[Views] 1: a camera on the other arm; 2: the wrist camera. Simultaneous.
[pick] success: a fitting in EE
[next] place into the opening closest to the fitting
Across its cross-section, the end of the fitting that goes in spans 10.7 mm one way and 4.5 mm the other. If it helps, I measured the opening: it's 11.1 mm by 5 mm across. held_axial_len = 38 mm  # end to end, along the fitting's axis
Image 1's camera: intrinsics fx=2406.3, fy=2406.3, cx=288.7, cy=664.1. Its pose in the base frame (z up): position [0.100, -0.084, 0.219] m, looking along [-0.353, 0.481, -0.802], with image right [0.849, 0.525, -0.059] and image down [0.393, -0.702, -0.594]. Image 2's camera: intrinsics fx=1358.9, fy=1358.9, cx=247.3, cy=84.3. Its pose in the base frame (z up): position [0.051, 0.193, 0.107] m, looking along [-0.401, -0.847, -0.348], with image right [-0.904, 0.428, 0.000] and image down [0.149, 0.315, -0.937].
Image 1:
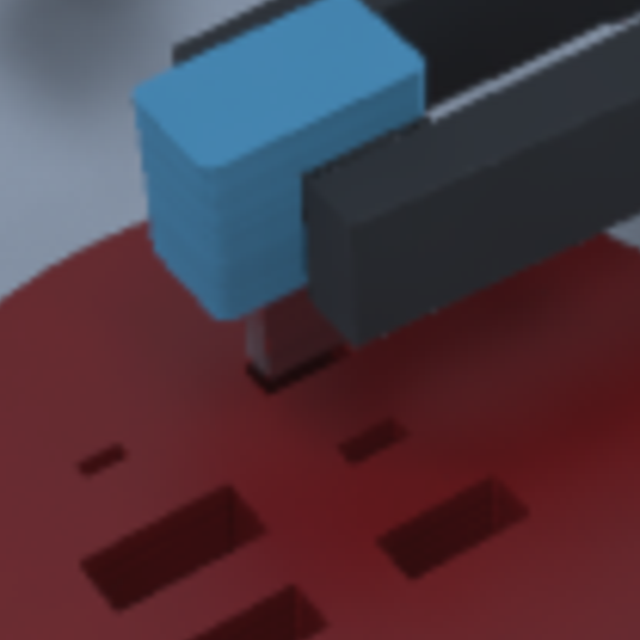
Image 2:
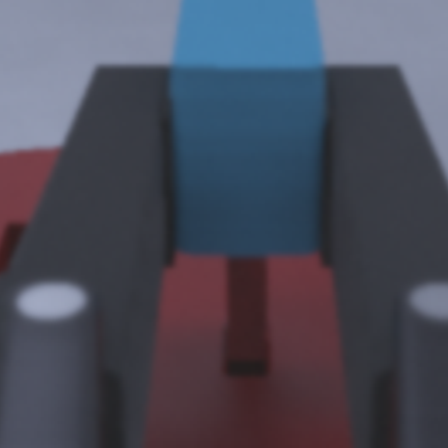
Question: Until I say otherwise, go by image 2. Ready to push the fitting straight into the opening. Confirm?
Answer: Yes. It's lined up and straight, so slide it straight in.
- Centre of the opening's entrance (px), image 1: (298, 359)
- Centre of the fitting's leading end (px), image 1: (298, 348)
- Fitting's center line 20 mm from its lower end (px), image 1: (288, 212)
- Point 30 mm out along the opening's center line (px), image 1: (281, 153)
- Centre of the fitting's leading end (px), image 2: (246, 336)
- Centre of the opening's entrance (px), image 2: (246, 348)
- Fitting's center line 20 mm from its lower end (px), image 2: (247, 178)
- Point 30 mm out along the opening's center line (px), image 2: (246, 106)
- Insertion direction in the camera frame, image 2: [0.00, 0.94, 0.35]
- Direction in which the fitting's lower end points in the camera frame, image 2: [0.00, 0.94, 0.35]
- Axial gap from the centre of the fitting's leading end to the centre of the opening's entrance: 1.7 mm
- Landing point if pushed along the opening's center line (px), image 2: (246, 348)
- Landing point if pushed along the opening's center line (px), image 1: (299, 358)
